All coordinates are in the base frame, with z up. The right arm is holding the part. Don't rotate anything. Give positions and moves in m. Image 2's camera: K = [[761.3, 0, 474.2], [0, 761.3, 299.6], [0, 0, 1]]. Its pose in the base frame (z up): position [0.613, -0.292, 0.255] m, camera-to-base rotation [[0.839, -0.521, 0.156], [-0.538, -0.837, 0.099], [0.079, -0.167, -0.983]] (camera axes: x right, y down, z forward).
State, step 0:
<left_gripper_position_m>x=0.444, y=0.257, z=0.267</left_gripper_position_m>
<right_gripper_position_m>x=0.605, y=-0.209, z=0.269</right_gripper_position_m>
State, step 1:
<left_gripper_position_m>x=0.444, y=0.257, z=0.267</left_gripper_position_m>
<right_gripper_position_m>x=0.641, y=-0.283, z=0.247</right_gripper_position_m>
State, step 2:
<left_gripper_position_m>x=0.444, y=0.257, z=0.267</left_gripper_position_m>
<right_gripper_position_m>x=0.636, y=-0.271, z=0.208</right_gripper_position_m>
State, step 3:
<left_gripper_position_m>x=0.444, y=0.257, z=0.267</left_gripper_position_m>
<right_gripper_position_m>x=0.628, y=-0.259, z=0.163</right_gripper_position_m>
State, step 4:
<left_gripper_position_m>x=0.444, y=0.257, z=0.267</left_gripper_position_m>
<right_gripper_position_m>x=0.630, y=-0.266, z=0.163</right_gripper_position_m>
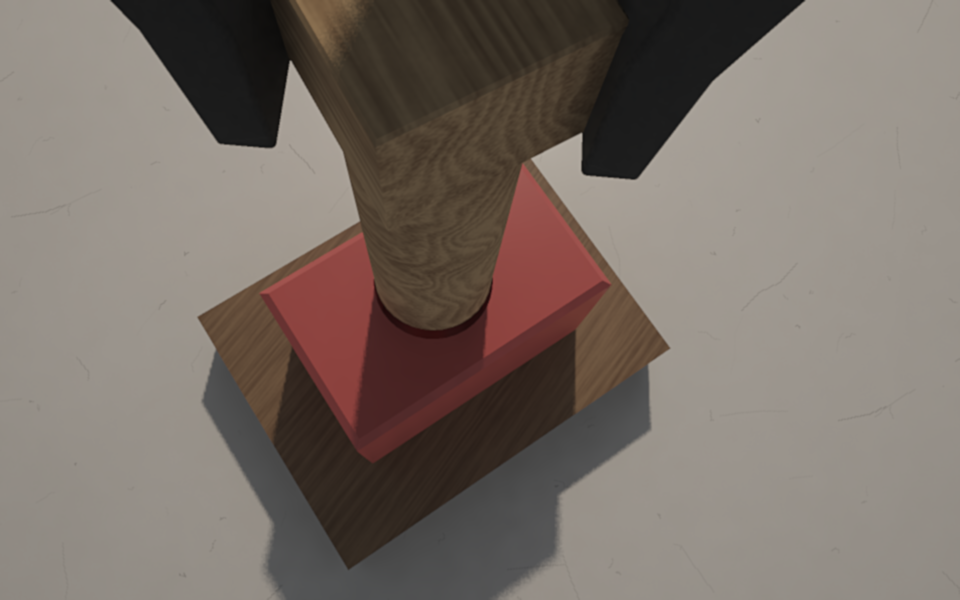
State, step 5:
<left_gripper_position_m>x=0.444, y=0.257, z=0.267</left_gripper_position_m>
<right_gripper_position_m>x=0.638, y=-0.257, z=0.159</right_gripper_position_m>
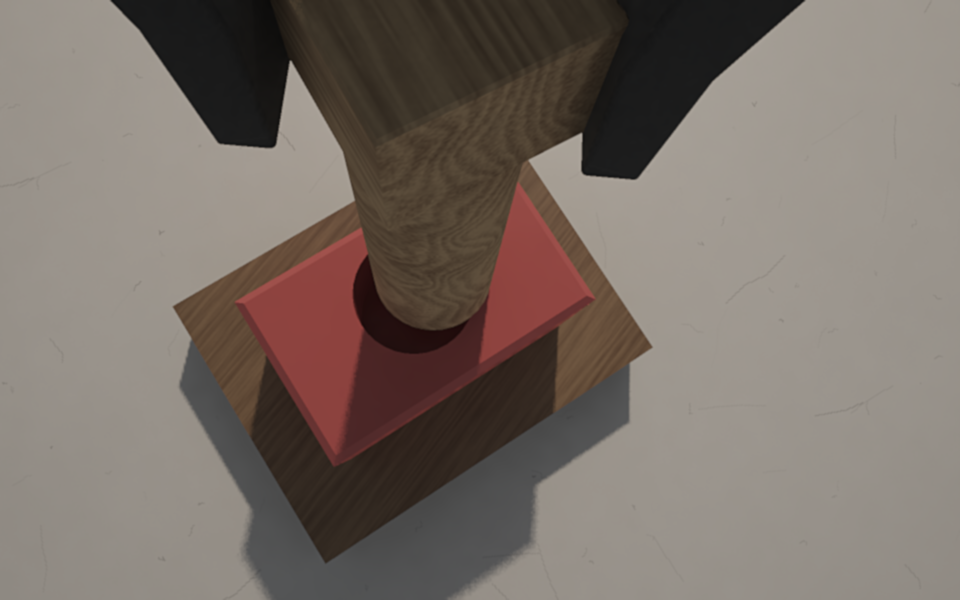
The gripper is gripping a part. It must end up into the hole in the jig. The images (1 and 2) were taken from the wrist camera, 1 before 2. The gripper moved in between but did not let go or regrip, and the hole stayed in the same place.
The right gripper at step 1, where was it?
x=0.641, y=-0.283, z=0.247
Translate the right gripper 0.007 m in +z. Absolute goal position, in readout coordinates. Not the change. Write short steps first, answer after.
Now at x=0.638, y=-0.257, z=0.159
Move by x=0.000, y=0.000, z=0.007
x: 0.638 + 0.000 = 0.638
y: -0.257 + 0.000 = -0.257
z: 0.159 + 0.007 = 0.166
So: x=0.638, y=-0.257, z=0.166
